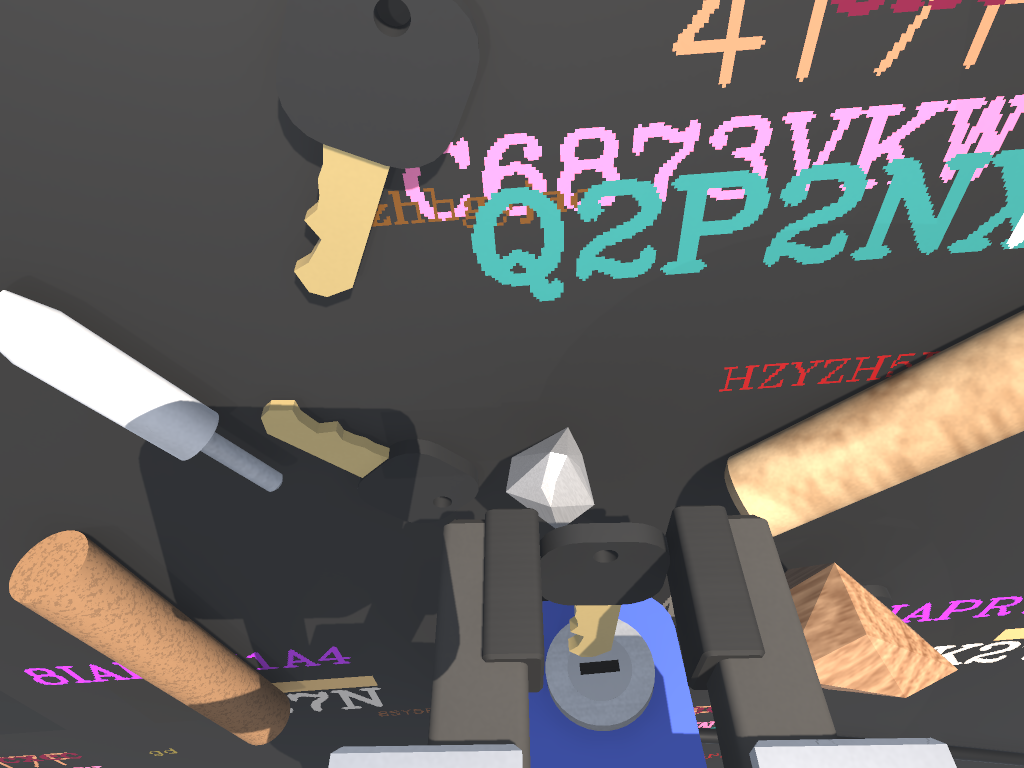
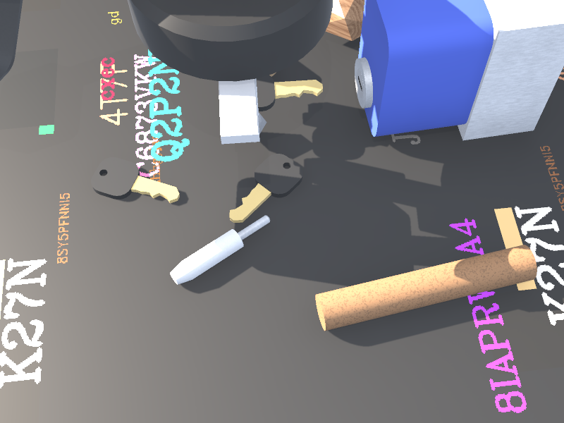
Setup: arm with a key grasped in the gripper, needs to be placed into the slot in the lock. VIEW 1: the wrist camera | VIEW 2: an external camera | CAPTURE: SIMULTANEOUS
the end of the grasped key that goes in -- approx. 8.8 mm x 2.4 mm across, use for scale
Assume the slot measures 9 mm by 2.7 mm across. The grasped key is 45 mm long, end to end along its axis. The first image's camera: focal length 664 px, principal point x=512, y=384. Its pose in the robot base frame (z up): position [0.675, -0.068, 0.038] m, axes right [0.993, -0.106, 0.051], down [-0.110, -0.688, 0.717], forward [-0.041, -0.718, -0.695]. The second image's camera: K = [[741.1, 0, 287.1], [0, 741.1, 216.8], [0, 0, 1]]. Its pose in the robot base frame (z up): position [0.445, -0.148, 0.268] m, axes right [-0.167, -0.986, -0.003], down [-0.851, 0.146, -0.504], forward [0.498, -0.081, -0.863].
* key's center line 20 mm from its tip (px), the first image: x=594, y=605
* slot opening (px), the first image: x=599, y=667
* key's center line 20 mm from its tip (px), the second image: x=282, y=90

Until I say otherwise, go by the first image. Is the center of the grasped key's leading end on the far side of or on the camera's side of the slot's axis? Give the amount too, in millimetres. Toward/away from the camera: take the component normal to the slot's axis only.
4 mm to the camera's side

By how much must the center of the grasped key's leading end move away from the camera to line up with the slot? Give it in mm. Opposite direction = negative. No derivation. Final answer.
4
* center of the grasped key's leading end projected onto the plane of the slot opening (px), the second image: x=361, y=82

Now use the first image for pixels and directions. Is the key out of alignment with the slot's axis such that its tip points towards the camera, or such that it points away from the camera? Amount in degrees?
1° towards

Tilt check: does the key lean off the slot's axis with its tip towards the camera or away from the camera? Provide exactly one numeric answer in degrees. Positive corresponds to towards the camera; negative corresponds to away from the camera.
1
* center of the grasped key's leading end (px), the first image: x=587, y=650
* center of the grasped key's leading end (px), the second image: x=322, y=87

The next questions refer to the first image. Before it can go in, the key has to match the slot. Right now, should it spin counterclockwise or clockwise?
counterclockwise

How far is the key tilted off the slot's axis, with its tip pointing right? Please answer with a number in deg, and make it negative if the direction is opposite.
-5

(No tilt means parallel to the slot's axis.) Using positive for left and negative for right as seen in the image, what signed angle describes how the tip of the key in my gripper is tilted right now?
5°
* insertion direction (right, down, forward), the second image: [0.99, -0.15, 0.08]
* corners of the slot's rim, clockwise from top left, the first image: x=579, y=663, x=618, y=659, x=620, y=671, x=580, y=675
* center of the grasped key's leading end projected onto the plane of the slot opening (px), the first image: x=589, y=686
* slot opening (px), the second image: x=360, y=83
